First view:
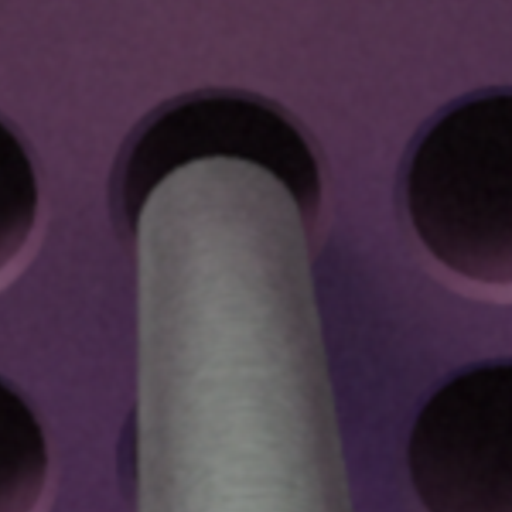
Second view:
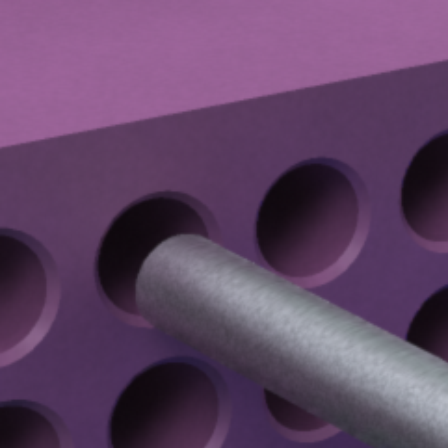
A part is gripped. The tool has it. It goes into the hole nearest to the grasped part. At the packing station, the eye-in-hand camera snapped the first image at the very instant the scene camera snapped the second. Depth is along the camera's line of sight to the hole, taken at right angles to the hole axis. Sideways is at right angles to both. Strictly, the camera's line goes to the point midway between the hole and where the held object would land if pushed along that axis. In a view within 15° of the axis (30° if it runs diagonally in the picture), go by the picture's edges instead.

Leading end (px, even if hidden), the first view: [219, 229]
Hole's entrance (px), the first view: [221, 197]
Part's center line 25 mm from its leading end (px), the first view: [238, 438]
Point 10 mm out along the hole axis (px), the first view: [211, 257]
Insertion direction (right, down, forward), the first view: [0.01, -0.23, 0.97]
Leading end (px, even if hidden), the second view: [172, 278]
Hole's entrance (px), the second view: [159, 259]
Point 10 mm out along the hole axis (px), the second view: [222, 293]
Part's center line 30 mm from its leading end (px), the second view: [399, 399]
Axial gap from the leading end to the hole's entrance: 2.1 mm
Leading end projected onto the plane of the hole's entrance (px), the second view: [160, 271]
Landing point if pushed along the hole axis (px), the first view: [221, 217]
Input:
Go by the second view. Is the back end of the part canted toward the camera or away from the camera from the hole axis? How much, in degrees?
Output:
Away, 5.5°
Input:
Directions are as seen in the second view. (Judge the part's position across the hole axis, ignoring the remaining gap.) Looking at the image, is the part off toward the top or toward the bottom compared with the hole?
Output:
It's off toward the bottom of the image.
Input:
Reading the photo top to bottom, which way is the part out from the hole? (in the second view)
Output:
Toward the bottom
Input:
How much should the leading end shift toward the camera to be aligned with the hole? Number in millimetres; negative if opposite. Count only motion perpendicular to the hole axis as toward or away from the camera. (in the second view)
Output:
+0.7
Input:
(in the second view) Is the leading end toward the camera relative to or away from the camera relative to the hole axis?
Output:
Away
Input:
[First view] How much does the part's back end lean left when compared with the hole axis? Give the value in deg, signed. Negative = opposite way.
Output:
-5.0
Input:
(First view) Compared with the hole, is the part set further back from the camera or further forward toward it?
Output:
Further back
